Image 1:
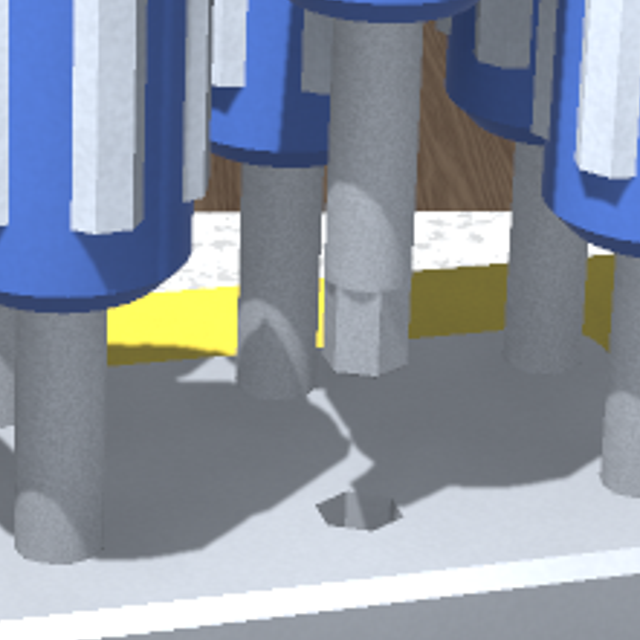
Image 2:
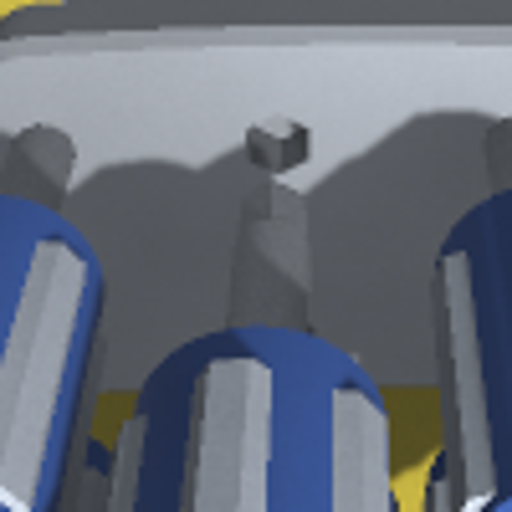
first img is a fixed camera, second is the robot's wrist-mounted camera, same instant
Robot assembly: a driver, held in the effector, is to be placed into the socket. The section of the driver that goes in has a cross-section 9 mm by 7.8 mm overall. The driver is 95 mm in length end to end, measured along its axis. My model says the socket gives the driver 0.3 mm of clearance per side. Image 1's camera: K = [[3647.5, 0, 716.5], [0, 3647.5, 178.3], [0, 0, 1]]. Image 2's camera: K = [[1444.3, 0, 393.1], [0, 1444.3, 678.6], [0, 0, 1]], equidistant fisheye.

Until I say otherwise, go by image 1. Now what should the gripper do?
It's lined up and straight, so guide it straight in.
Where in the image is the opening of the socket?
(359, 511)
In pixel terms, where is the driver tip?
(364, 363)
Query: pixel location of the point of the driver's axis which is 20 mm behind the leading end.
(371, 184)
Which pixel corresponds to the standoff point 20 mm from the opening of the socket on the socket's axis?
(366, 337)
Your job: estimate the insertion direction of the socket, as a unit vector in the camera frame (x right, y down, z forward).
[-0.07, 0.93, 0.36]
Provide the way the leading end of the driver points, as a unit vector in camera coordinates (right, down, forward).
[-0.07, 0.93, 0.36]
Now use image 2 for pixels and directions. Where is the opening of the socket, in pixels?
(278, 144)
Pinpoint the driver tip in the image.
(274, 208)
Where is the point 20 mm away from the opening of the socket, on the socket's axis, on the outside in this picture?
(272, 220)
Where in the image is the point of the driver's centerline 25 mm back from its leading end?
(266, 323)
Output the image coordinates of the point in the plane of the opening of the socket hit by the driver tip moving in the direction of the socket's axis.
(279, 145)
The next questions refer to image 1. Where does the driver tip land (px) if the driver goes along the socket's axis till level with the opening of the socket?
(358, 510)
